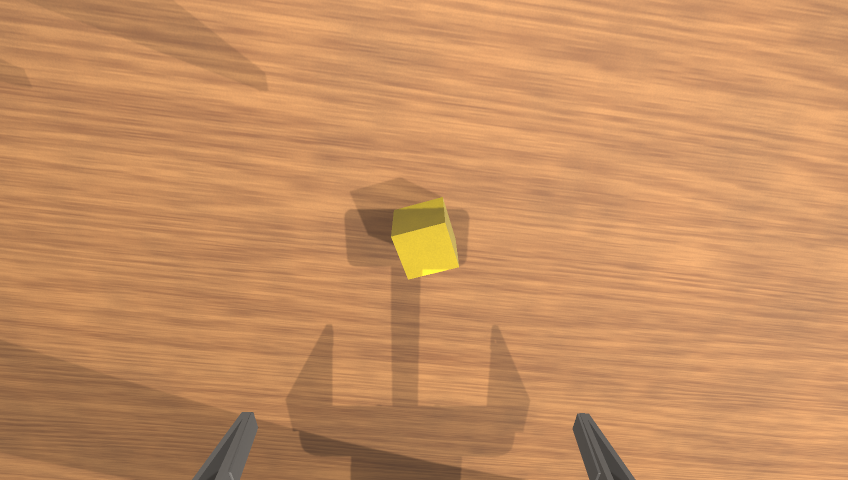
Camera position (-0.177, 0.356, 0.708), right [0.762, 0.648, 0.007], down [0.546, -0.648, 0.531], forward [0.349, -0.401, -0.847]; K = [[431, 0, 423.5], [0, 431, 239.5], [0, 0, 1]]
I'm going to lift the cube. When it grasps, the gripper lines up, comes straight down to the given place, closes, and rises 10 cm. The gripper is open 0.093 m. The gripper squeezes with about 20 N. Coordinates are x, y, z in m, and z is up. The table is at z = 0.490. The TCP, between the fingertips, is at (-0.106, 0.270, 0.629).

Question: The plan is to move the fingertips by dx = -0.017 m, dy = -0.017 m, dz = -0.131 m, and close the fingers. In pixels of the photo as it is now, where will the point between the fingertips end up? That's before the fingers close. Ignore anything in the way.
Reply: (373, 212)

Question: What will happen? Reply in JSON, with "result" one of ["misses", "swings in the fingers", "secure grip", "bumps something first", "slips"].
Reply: {"result": "slips"}

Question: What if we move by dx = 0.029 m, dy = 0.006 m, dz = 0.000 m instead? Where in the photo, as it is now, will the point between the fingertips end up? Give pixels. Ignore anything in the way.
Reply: (499, 448)

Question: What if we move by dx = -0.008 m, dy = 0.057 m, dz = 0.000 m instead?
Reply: (546, 291)
